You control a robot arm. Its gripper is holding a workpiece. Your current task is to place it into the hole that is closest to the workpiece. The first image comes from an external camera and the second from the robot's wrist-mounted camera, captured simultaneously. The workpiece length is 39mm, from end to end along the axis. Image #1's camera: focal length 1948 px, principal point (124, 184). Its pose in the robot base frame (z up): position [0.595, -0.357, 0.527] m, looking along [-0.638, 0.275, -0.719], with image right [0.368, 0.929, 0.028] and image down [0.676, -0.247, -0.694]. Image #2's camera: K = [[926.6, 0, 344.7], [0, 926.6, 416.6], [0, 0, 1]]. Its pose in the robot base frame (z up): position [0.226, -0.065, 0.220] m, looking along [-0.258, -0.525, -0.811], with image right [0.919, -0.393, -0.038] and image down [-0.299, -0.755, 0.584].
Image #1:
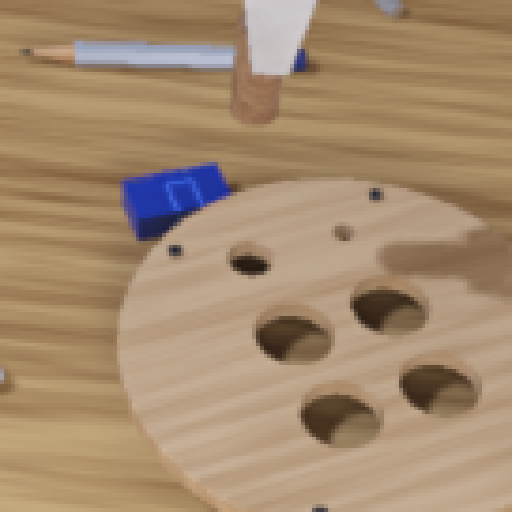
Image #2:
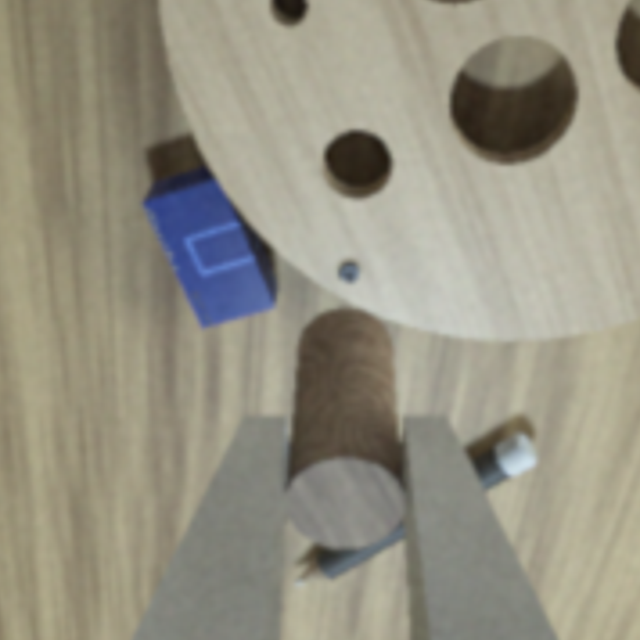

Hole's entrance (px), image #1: (250, 258)
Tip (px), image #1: (254, 109)
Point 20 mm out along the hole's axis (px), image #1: (255, 219)
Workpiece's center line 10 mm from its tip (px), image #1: (256, 87)
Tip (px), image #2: (345, 349)
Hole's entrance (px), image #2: (357, 165)
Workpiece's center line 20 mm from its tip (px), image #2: (345, 421)
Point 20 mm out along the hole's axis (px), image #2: (354, 199)
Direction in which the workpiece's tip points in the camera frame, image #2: [0.00, -0.59, 0.81]
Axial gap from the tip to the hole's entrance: 73 mm
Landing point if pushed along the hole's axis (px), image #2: (357, 183)
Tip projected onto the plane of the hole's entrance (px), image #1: (238, 258)
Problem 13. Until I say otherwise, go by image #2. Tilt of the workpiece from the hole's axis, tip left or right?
Left
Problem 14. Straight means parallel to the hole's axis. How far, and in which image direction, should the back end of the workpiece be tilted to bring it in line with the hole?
2° to the left
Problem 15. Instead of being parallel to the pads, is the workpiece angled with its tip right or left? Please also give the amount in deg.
0°
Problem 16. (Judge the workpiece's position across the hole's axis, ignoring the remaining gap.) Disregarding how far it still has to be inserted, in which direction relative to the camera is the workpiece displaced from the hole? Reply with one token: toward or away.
away
